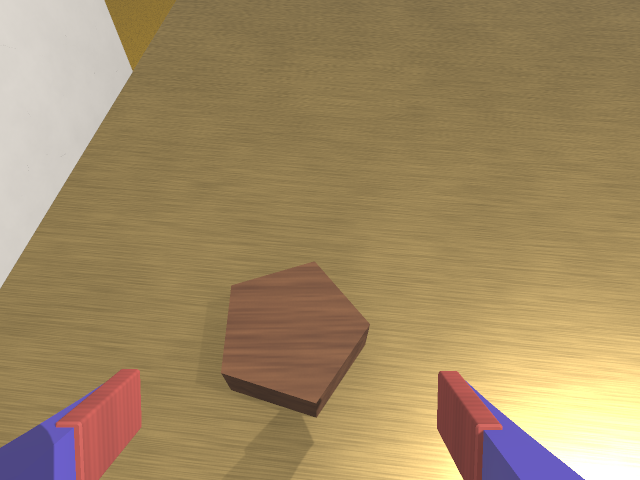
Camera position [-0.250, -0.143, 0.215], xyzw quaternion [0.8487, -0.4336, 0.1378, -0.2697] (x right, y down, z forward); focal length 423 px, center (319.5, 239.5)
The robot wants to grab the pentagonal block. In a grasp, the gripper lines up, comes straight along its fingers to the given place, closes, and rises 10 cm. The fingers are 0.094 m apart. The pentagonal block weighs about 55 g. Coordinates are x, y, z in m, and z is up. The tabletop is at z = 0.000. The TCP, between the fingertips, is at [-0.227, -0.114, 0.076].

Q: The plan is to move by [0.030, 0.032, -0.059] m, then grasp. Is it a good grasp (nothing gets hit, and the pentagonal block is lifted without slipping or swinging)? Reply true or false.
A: true
